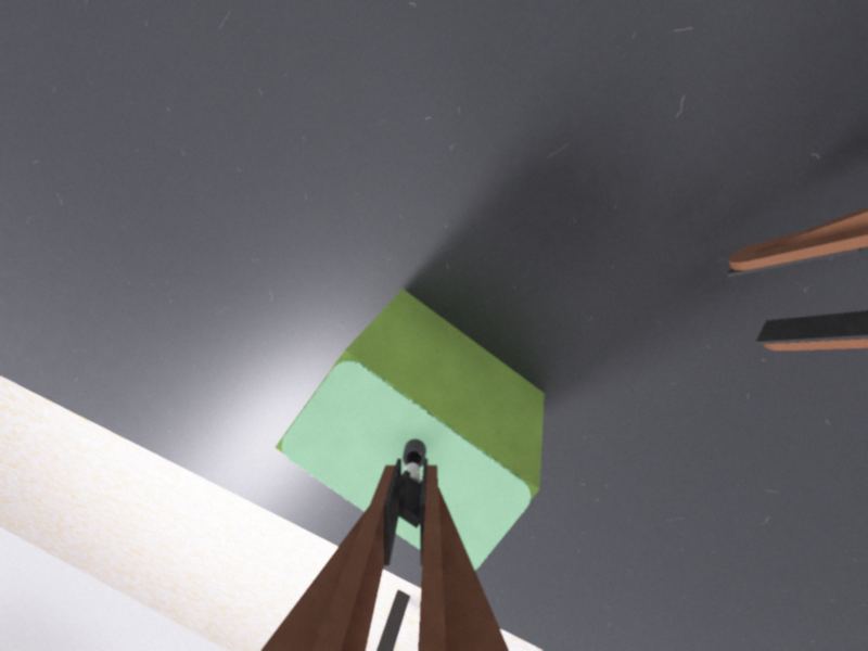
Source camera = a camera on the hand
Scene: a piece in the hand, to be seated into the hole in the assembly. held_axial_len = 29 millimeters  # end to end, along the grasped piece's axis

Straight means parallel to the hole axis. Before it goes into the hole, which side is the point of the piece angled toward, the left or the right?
It's angled toward the left.

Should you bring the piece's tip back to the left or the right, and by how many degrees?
The right, 3°

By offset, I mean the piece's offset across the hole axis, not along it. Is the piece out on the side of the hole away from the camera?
No
